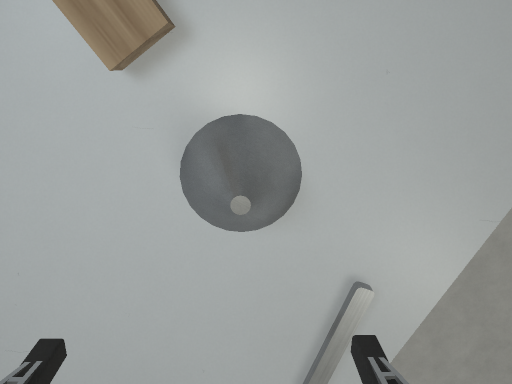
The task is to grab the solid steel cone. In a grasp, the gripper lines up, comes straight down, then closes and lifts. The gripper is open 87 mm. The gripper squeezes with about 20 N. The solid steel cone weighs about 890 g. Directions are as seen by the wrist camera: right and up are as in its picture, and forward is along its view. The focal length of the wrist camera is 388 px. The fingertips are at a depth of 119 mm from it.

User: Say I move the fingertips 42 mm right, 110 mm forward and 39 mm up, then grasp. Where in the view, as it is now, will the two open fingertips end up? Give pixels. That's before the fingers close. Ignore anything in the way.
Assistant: (228, 205) and (375, 205)

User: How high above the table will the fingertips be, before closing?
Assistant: 35 mm

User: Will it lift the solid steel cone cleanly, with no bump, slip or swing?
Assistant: No.

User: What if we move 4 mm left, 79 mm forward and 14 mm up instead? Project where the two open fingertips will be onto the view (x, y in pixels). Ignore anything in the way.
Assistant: (133, 257) and (304, 256)

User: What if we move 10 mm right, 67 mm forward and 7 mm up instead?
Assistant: (155, 276) and (337, 275)
